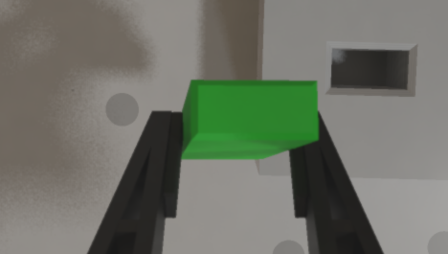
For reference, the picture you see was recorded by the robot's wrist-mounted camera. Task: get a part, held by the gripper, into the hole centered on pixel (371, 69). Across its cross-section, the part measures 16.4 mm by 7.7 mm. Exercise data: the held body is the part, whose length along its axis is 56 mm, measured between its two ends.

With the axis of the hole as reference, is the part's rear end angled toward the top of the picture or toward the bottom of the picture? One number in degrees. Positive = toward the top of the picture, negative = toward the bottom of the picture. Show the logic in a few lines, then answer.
Tip at [220, 140]
50 mm back along its center line: [250, 113]
If it were straight, that would be at [217, 179]
The difference has a component of 64.3 px toward the top of the picture
At about 7.4 px/mm, that's 64.3 / 7.4 = 8.7 mm
Its rear end leans asin(8.7 / 50) = 10° that way, so its tip points toward the bottom of the picture
Answer: 10

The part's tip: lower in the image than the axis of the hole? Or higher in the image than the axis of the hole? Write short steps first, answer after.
Tip at [220, 140], hole at [371, 69]
Gap along the axis ≈ 23.9 mm
Pushed straight in, it lands at [221, 129]
Its miss has a component of 60.1 px toward the bottom of the picture
Scale that way ≈ 4.37 px/mm
Offset = 60.1 / 4.37 = 13.8 mm
Answer: Lower

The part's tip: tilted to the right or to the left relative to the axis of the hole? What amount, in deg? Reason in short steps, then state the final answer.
Tip at [220, 140]
50 mm back along its center line: [250, 113]
If it were straight, that would be at [217, 179]
The difference has a component of 33.1 px to the right
At about 7.44 px/mm, that's 33.1 / 7.44 = 4.4 mm
Its rear end leans asin(4.4 / 50) = 5° that way, so its tip points to the left
Answer: Left, 5°

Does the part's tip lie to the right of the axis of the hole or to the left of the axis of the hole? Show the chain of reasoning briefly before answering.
Tip at [220, 140], hole at [371, 69]
Gap along the axis ≈ 23.9 mm
Pushed straight in, it lands at [221, 129]
Its miss has a component of 149.4 px to the left
Scale that way ≈ 4.37 px/mm
Offset = 149.4 / 4.37 = 34.2 mm
Answer: Left

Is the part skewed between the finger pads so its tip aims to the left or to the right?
Left
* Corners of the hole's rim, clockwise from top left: [333, 47], [410, 50], [408, 90], [331, 88]
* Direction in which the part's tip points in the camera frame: [-0.10, 0.08, 0.99]
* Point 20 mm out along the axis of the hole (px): [389, 70]
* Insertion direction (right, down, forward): [-0.01, -0.09, 1.00]
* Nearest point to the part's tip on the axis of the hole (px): [393, 70]
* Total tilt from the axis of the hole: 11°
